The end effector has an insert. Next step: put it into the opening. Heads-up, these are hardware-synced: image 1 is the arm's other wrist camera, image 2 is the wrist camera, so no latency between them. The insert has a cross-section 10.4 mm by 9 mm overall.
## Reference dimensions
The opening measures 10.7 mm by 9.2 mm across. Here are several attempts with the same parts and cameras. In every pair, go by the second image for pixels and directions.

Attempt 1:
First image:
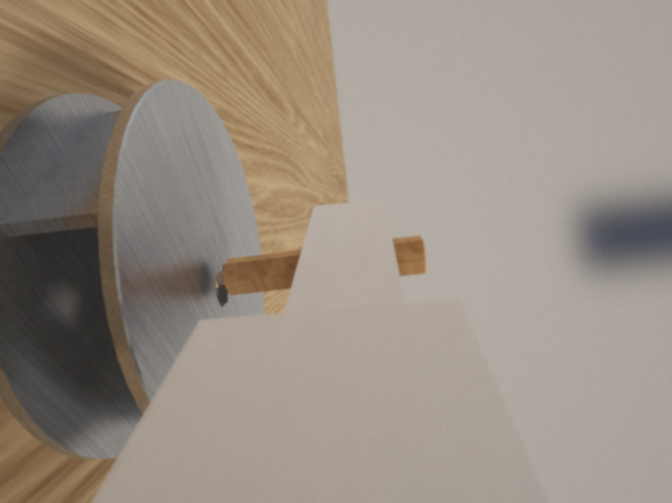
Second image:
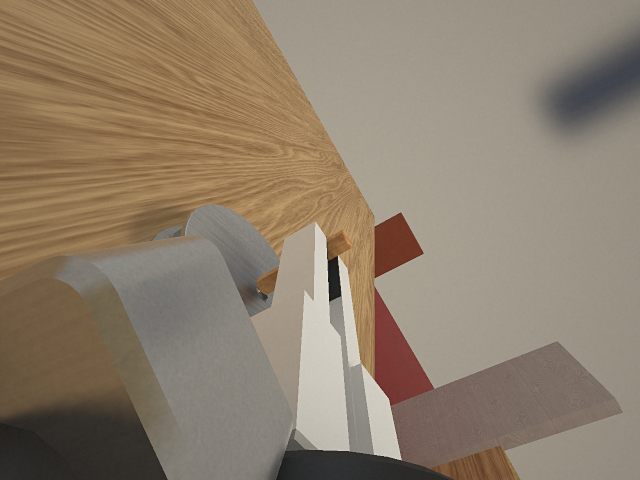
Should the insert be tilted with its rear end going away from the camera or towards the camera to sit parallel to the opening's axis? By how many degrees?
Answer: Away, 1°
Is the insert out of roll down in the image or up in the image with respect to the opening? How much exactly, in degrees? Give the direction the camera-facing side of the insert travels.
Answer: Down, 6°
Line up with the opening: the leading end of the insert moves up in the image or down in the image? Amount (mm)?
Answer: Down, 3.2 mm
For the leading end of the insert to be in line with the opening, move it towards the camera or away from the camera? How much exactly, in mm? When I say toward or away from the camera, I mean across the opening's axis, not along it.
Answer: Away, 2.9 mm
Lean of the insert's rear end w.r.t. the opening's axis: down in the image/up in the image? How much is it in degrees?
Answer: Up, 1°
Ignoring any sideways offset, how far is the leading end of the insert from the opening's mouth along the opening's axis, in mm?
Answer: 3.0 mm

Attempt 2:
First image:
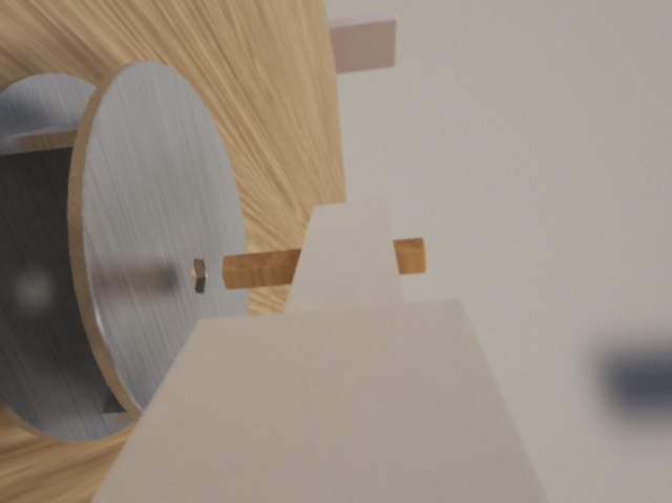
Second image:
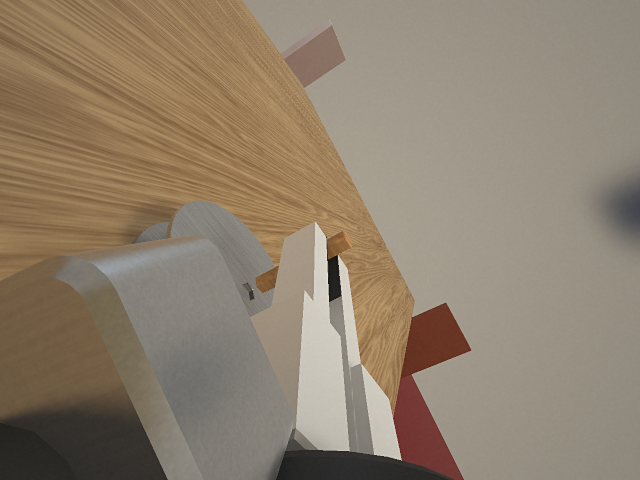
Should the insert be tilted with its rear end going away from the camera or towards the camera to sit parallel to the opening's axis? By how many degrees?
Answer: 0°
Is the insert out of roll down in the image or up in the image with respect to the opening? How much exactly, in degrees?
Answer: 0°
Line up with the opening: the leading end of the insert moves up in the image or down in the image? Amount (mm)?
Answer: 0.0 mm
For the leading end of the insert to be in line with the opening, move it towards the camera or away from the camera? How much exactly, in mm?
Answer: 0.0 mm
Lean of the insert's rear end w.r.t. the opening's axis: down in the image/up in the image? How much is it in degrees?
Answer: 0°
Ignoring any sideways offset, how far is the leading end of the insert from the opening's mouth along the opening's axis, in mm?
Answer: 7.8 mm

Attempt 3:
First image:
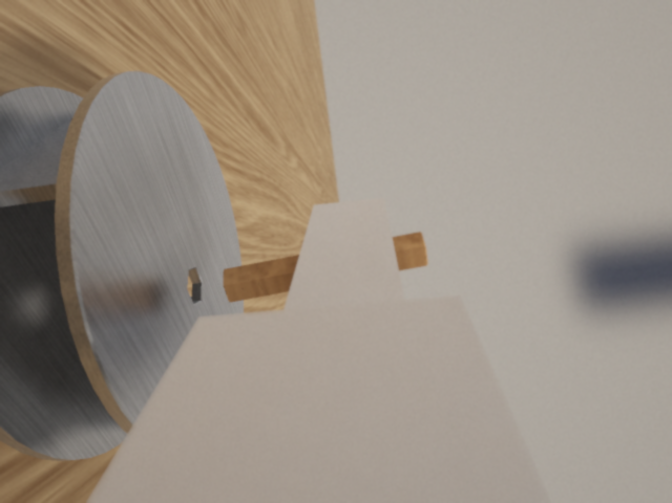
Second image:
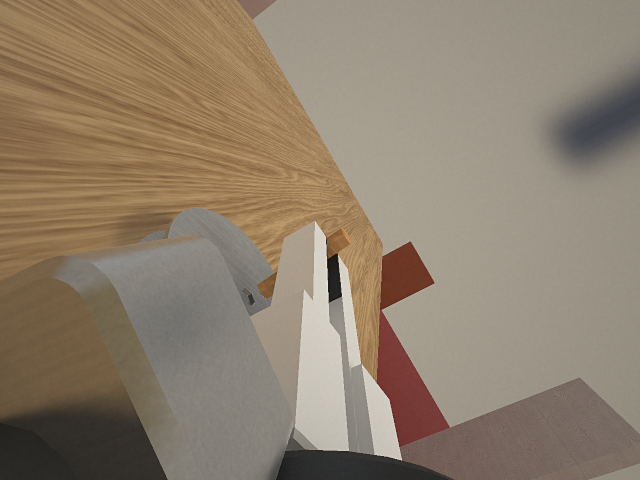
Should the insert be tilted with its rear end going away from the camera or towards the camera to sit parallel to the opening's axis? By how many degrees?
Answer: Towards, 1°
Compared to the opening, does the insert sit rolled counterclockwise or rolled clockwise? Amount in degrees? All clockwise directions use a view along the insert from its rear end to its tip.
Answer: Clockwise, 9°
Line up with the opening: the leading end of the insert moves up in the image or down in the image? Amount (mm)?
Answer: Up, 1.1 mm
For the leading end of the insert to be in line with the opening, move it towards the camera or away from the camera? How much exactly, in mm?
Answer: Away, 1.3 mm
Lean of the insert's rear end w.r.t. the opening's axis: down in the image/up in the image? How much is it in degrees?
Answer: Up, 4°
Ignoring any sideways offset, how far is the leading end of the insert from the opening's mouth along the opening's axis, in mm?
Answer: 9.6 mm

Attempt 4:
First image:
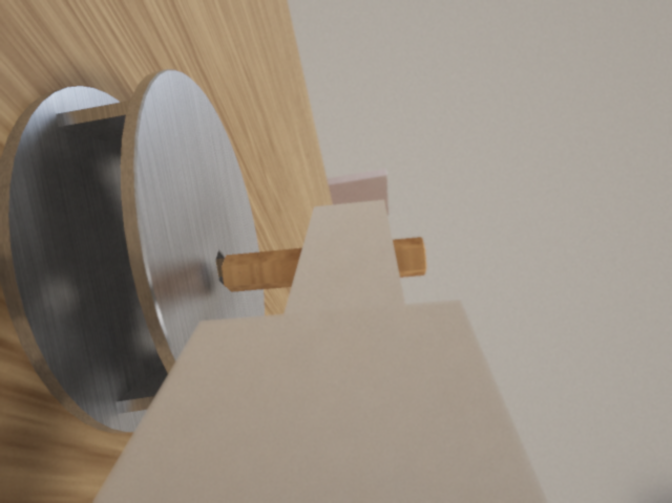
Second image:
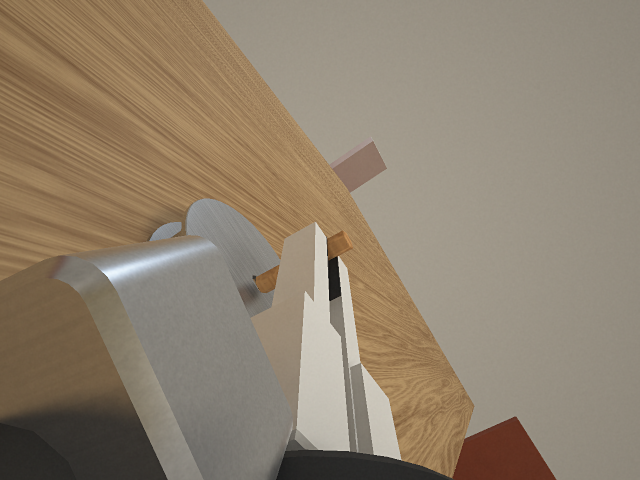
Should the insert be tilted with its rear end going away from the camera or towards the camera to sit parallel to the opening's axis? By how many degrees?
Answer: Away, 2°
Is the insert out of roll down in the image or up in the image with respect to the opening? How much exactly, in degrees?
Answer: Down, 3°
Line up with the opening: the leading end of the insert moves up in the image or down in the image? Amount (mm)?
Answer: Up, 1.8 mm
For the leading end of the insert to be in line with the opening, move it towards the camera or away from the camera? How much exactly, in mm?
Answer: Away, 5.0 mm
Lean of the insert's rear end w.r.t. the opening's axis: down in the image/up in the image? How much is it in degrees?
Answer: Down, 4°
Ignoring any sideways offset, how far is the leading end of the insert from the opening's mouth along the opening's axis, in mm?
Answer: 2.7 mm

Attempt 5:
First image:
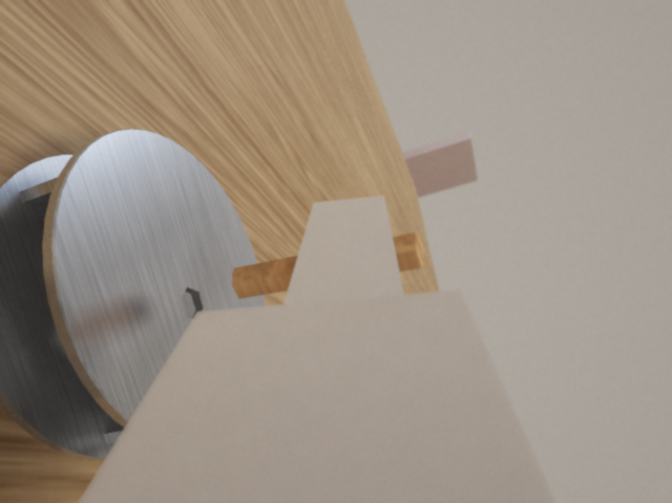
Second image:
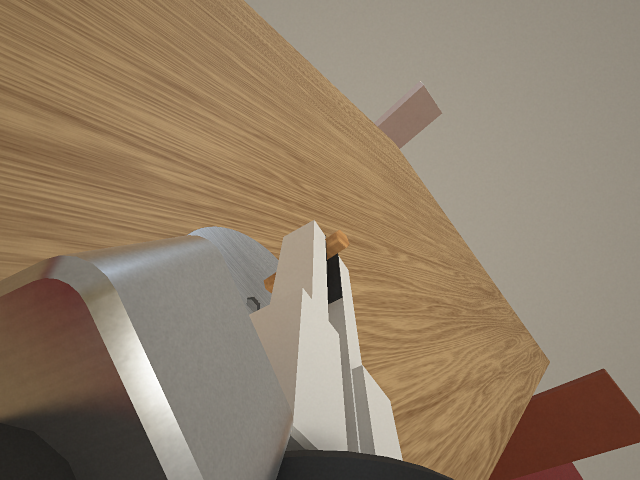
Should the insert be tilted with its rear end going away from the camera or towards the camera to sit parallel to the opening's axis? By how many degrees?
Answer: Away, 4°
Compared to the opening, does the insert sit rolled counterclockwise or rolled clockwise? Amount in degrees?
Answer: Counterclockwise, 24°
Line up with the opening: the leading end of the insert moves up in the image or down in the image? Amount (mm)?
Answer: Down, 2.4 mm
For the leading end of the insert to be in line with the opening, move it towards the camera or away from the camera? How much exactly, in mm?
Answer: Away, 1.3 mm
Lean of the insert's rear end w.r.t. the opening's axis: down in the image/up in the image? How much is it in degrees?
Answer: Down, 4°
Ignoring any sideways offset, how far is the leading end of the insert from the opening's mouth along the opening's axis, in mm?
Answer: 17.7 mm

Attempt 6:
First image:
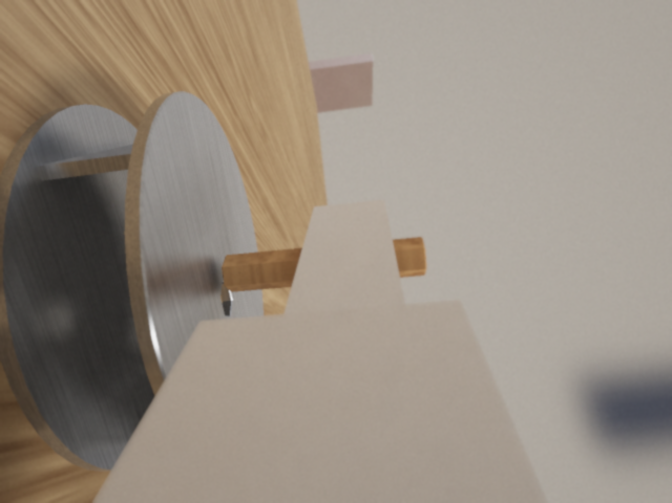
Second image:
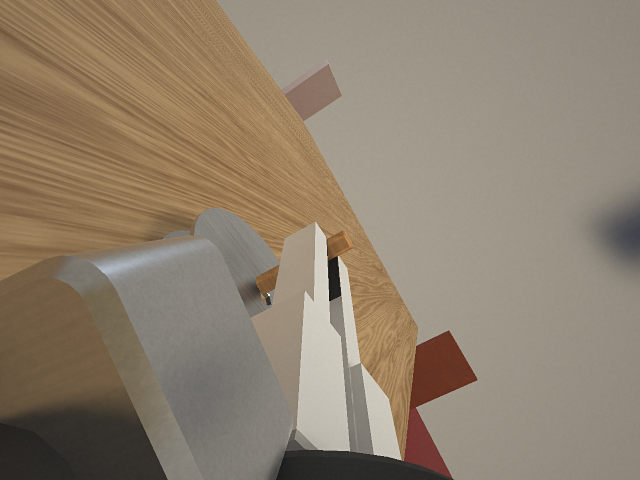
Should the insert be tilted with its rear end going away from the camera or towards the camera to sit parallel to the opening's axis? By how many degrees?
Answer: Away, 3°
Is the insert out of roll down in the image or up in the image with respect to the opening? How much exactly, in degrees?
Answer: Up, 11°
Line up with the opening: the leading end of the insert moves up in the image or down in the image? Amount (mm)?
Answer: Down, 6.7 mm
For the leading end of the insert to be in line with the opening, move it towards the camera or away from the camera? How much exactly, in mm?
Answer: Away, 2.5 mm
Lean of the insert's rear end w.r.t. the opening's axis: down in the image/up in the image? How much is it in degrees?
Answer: Down, 2°
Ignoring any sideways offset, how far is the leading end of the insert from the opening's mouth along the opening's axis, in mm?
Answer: 1.6 mm
